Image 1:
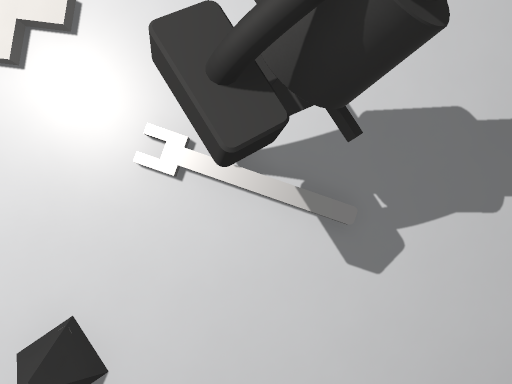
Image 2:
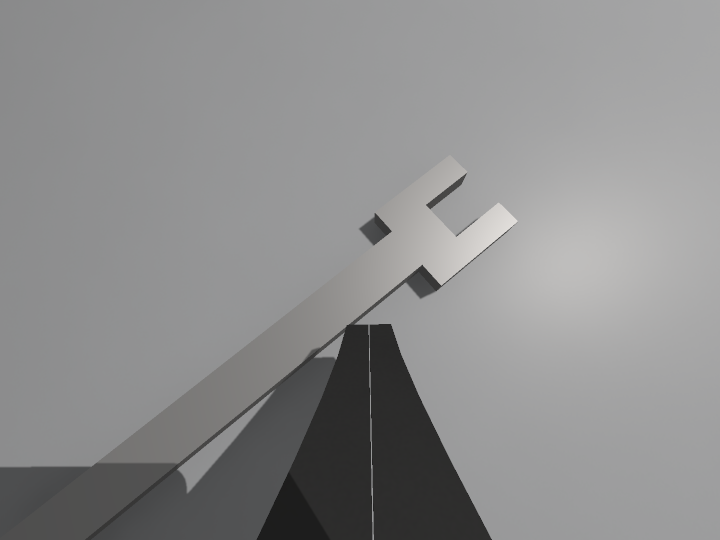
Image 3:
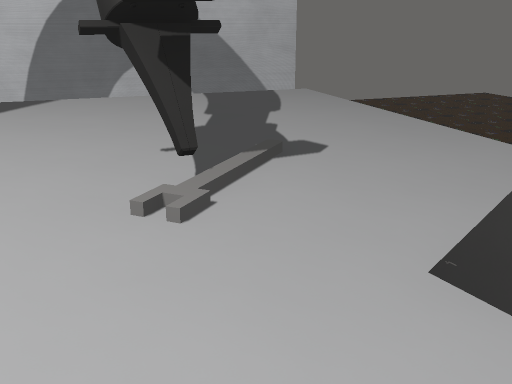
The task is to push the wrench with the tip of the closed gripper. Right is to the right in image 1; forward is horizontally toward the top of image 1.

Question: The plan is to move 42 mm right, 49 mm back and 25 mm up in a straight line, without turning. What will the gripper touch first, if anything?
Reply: Nothing
